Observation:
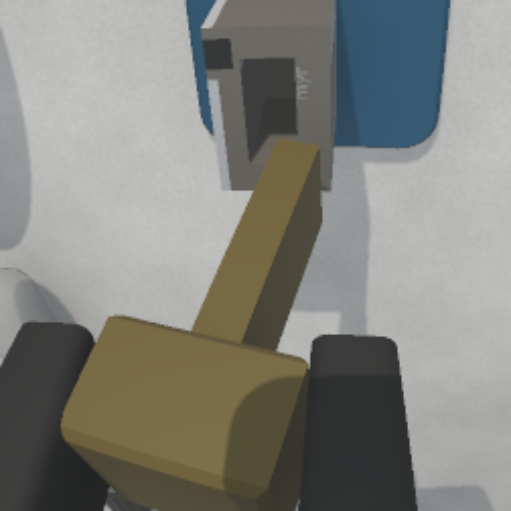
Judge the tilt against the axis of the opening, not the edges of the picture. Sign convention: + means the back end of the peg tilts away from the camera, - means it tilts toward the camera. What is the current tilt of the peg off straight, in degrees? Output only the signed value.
+13
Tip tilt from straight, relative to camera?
13° toward the camera.
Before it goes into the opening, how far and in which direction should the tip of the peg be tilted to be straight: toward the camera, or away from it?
13° away from the camera
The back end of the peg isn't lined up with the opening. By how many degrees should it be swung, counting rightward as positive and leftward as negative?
+11°
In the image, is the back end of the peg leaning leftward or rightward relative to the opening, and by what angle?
Leftward, 11°
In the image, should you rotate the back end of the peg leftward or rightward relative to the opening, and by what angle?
Rightward, 11°
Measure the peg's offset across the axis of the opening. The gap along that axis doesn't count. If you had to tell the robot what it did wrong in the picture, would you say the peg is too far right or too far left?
I'd say it's too far right.
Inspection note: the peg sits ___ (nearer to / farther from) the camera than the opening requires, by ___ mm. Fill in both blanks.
Farther from, 7 mm
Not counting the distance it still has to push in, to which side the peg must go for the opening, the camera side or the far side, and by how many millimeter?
To the camera side, 7 mm.
